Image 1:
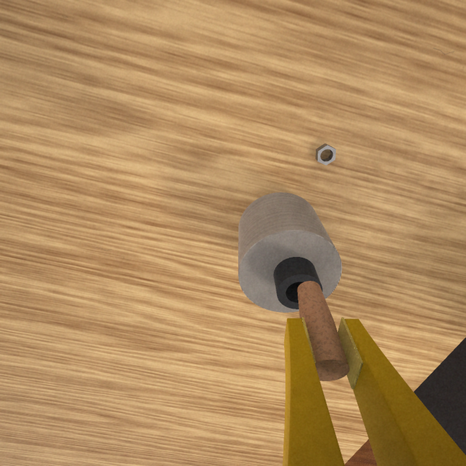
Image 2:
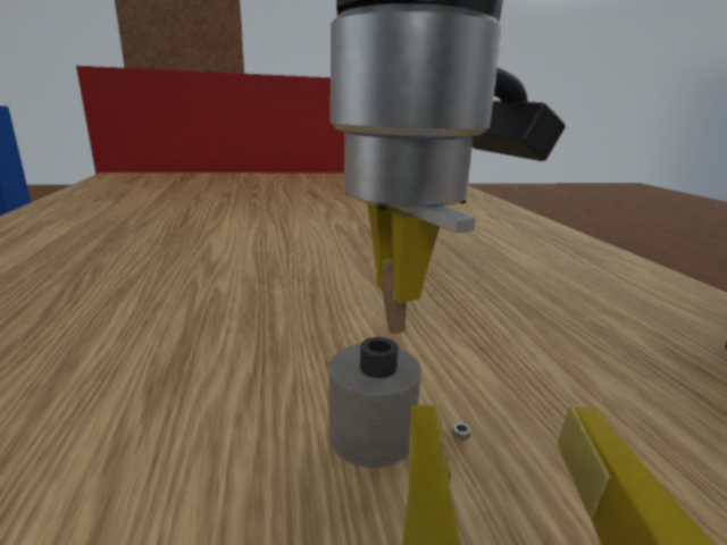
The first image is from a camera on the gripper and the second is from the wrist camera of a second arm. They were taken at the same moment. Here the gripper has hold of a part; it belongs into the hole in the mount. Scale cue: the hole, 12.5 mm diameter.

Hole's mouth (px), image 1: (299, 292)
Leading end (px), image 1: (308, 288)
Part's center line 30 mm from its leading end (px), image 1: (325, 357)
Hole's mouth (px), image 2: (379, 346)
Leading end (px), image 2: (396, 329)
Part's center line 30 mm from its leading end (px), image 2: (394, 278)
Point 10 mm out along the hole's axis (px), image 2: (380, 329)
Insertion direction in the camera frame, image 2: [-0.03, 0.93, 0.36]
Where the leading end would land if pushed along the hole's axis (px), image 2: (395, 343)
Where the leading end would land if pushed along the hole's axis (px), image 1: (304, 275)
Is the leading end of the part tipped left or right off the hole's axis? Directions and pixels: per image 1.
Right
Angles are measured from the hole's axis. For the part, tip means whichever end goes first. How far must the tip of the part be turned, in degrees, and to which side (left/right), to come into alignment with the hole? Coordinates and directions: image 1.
3.3 degrees, left
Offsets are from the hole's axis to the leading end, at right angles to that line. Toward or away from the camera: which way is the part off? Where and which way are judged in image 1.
Toward the camera
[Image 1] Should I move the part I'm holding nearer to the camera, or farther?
I should move it farther.
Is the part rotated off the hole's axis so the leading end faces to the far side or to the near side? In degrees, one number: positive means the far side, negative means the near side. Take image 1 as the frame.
-5.4
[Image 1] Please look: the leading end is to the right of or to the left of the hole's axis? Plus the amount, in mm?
Right, 4.2 mm
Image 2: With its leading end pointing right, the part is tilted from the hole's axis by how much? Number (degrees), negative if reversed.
6.0
